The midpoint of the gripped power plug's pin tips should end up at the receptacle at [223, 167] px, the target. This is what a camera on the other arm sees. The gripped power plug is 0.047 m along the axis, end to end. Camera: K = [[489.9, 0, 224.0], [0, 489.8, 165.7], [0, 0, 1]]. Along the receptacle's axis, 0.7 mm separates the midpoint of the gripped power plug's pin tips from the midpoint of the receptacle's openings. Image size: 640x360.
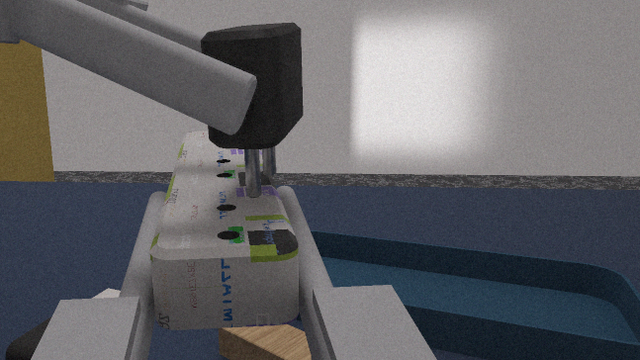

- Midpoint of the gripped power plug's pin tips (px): [262, 184]
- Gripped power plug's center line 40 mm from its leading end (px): [255, 53]
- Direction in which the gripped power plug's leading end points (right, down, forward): [0.07, 0.95, 0.30]
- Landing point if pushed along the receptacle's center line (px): [262, 186]
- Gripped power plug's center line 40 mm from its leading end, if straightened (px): [259, 52]
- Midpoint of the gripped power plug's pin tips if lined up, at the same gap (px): [223, 165]
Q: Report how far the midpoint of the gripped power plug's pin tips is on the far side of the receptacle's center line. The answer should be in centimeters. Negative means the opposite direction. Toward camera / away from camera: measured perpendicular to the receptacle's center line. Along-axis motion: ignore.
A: -2.36
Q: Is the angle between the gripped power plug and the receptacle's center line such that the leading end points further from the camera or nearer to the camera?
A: Further
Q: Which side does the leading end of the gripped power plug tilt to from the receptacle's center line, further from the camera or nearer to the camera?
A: Further
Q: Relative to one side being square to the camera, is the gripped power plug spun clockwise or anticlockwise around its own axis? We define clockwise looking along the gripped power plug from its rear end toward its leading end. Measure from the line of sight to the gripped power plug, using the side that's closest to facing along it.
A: Clockwise
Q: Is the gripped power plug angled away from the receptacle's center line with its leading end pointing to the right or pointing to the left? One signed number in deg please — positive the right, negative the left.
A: 2
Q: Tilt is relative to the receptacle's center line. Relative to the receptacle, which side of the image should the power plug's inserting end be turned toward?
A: Left
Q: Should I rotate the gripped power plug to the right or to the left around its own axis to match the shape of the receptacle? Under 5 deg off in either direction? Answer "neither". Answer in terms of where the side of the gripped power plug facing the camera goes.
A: Right
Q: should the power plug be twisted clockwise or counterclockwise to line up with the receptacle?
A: counterclockwise
